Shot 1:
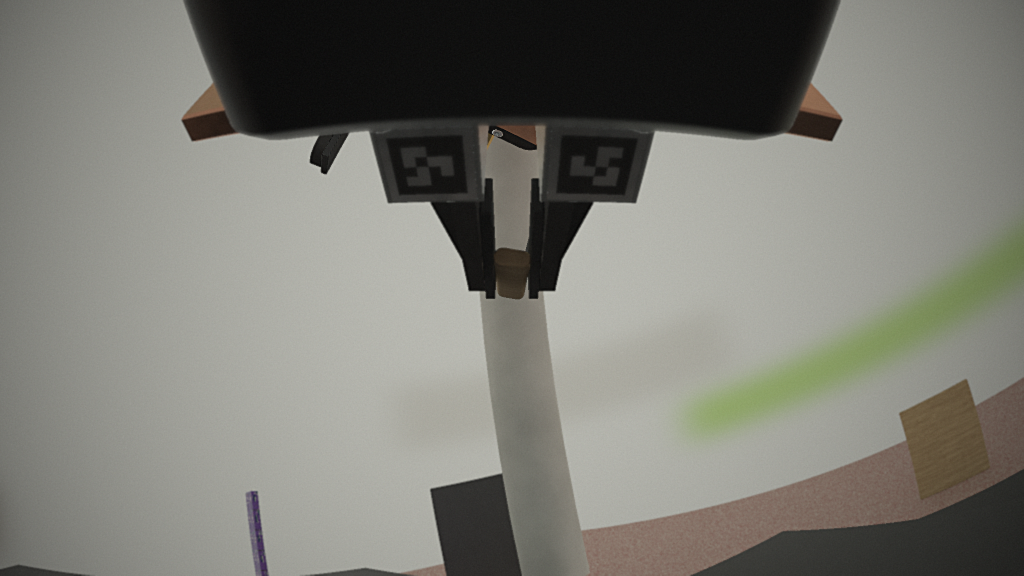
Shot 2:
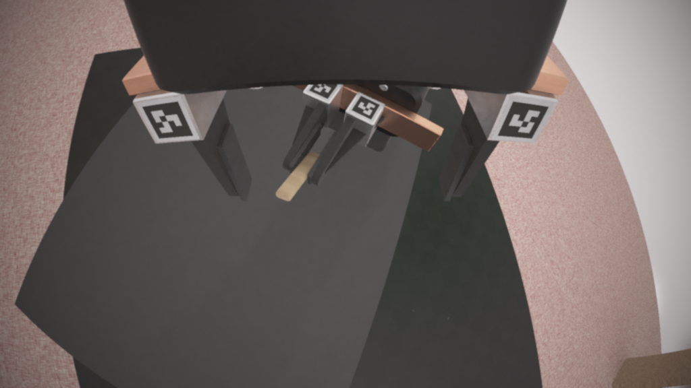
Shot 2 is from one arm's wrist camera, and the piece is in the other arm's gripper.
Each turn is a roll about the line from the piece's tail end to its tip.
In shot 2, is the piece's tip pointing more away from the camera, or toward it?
toward

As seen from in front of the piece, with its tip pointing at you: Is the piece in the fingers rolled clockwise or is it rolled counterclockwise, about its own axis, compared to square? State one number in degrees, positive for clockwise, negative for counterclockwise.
-10

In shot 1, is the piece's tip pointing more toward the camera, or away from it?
away

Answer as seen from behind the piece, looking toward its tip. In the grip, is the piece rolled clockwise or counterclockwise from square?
clockwise
